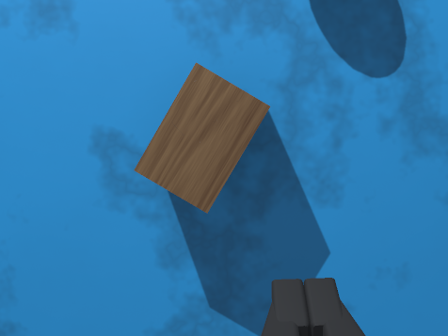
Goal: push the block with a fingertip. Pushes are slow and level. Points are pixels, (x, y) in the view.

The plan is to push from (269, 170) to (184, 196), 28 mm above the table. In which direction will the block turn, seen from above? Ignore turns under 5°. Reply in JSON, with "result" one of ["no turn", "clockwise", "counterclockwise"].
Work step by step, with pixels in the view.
In the view, it goes mostly left.
The center of mass is at (207, 136).
The push's line passes below the center of mass.
Pushing left, below the center of mass, turns it clockwise.
Answer: {"result": "clockwise"}
